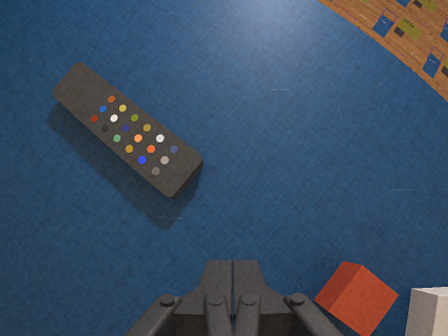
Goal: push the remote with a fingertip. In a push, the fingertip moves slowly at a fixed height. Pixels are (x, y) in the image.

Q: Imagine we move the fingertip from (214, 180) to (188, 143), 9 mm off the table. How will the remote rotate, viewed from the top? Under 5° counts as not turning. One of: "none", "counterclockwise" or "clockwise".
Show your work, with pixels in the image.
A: In the image, it goes mostly up.
The center of mass is at (120, 124).
The push's line passes right of the center of mass.
Pushing up, right of the center of mass, turns it counterclockwise.
Answer: counterclockwise
